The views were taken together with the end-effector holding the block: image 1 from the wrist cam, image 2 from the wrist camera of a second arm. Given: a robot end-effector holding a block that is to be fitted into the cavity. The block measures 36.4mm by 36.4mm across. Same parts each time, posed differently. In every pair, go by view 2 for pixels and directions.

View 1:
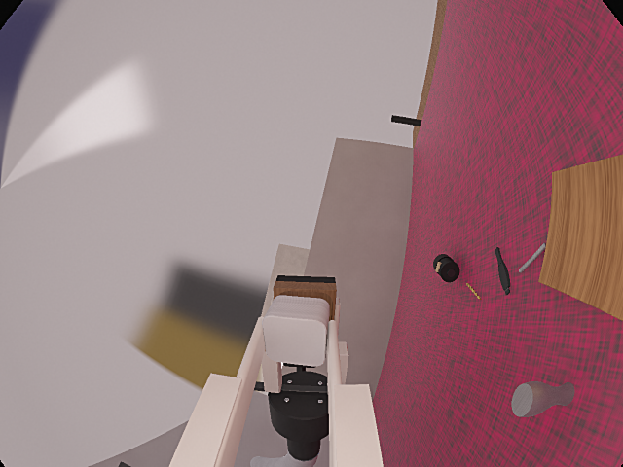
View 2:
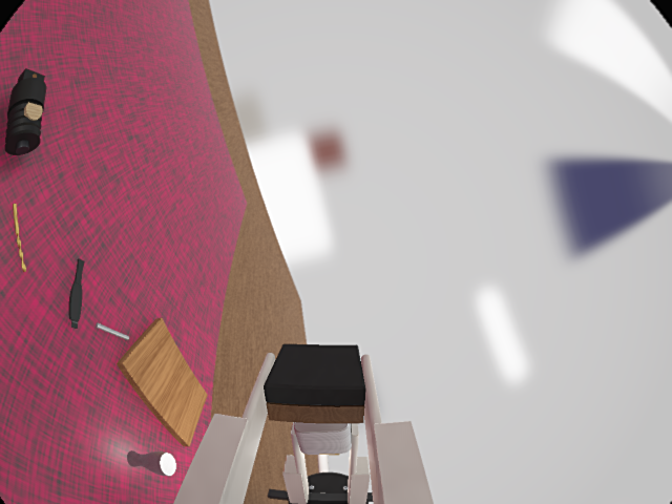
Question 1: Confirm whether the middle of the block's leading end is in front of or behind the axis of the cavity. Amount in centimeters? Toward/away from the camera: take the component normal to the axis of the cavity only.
behind, 1.68 cm
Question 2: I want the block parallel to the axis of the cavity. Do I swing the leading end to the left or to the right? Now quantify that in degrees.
right, 6°
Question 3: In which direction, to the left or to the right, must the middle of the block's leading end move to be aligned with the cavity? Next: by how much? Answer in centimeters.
left, 0.18 cm

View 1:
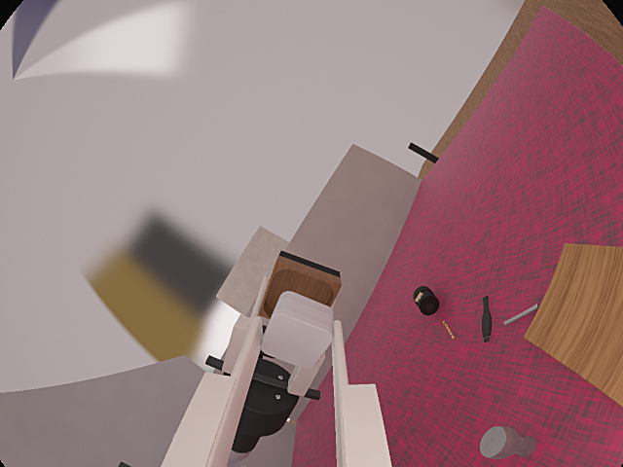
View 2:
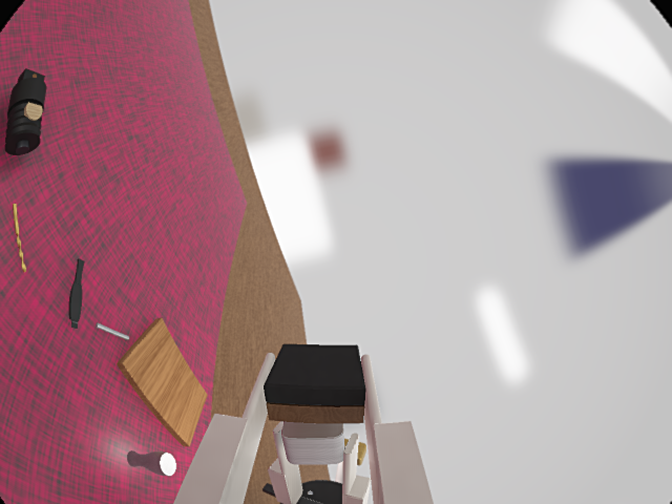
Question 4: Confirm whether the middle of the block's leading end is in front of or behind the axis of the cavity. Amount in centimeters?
in front, 0.07 cm
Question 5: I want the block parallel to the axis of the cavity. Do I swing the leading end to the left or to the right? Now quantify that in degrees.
right, 3°
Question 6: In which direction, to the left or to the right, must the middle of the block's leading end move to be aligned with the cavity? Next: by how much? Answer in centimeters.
right, 0.41 cm

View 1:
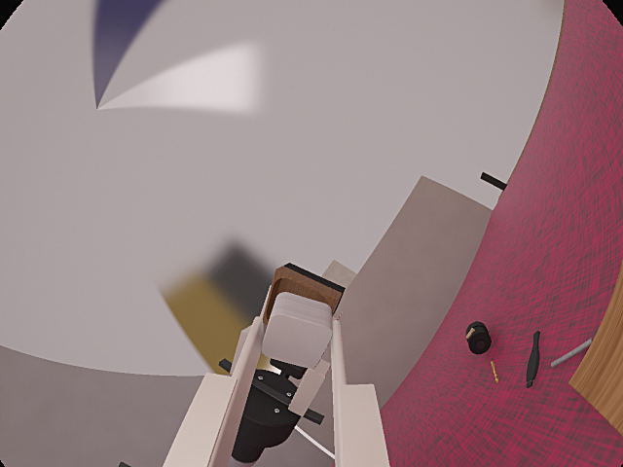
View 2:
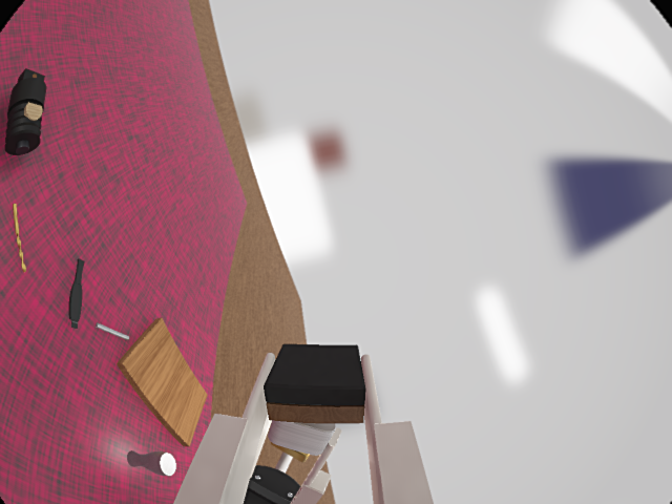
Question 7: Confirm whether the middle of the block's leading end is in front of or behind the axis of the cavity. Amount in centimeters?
behind, 0.50 cm
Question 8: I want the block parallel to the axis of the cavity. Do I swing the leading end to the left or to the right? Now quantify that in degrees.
left, 21°
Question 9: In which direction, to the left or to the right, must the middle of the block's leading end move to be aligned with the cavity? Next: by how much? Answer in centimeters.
right, 0.64 cm
